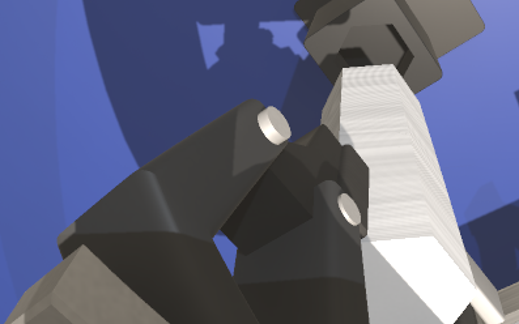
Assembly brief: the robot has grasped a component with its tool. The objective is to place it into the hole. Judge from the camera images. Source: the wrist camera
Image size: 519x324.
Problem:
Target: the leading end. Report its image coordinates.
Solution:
[370, 106]
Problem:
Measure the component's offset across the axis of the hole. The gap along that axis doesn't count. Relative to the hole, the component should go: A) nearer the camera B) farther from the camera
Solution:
A
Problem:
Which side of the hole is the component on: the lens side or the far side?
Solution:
the far side
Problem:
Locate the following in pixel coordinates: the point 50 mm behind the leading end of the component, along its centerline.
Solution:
[378, 193]
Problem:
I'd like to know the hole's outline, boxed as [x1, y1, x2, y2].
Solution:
[335, 24, 412, 92]
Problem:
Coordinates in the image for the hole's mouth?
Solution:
[373, 58]
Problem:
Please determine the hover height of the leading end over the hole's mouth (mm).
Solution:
44.1 mm
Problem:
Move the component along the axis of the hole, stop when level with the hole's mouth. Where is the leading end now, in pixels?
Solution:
[370, 61]
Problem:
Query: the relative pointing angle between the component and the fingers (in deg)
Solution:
3°
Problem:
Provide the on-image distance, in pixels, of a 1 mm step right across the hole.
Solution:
2.6
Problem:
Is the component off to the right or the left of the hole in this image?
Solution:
The left
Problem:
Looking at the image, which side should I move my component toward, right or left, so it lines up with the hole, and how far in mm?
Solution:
Right, 1.3 mm
